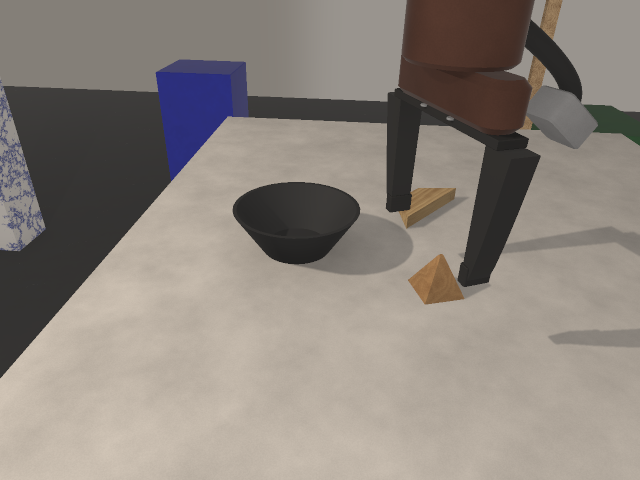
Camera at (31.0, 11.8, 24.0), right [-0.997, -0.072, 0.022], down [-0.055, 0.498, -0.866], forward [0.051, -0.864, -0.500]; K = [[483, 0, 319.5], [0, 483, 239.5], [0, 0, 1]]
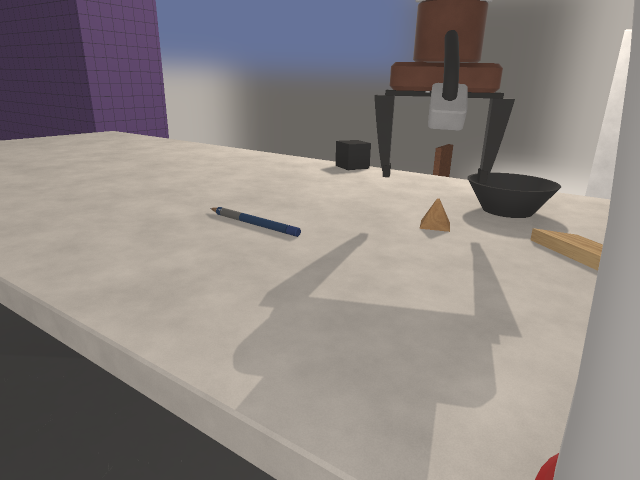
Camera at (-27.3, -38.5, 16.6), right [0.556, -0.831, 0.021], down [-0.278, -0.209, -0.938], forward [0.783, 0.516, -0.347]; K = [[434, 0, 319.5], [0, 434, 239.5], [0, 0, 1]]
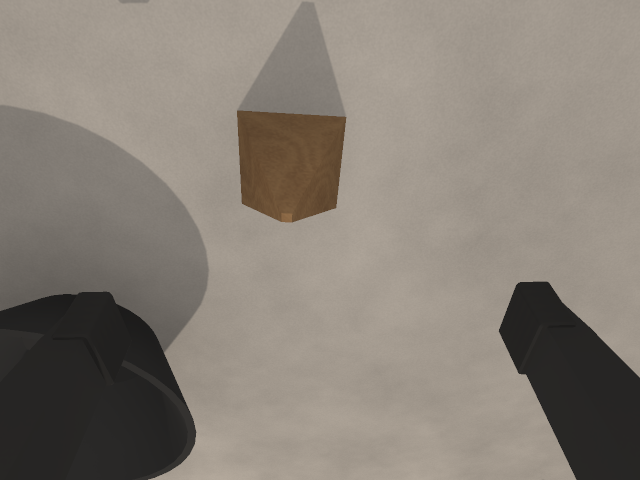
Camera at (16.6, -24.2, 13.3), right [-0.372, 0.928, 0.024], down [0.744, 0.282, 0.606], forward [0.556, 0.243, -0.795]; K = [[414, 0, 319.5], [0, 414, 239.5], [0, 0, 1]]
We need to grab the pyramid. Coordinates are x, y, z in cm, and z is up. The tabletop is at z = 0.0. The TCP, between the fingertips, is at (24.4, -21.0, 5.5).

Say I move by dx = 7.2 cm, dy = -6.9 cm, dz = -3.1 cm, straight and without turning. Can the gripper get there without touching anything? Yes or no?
No
